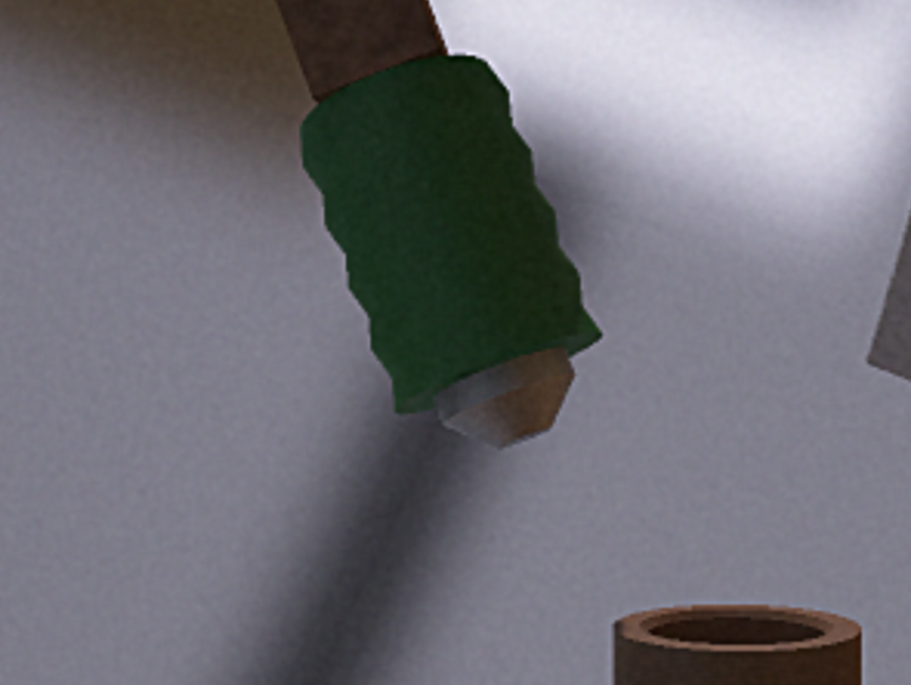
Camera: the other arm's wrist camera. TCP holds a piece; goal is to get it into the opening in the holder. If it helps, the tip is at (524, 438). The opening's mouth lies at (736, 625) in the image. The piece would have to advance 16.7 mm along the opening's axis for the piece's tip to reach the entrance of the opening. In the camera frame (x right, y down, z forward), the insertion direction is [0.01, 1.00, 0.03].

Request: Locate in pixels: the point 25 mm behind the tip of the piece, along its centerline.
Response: (441, 220)
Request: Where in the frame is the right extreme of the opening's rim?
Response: (825, 625)
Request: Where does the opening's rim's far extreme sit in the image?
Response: (729, 610)
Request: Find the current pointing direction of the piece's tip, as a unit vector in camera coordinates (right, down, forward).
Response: [0.36, 0.93, -0.09]
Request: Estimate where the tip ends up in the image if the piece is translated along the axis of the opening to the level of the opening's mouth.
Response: (525, 596)
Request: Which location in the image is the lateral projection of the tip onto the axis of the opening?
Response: (735, 449)
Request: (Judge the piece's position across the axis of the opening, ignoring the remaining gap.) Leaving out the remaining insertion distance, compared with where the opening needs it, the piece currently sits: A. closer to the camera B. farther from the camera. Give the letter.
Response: B
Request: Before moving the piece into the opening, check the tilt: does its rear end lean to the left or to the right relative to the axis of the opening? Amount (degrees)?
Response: 20.8° left
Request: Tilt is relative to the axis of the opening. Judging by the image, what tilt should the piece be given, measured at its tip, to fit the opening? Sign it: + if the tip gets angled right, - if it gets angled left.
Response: -20.8°
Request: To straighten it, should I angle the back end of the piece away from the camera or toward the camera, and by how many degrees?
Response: Toward the camera, 7.1 degrees
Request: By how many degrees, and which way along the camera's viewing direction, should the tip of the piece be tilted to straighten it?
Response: 7.1° away from the camera
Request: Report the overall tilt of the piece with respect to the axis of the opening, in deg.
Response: 22.0
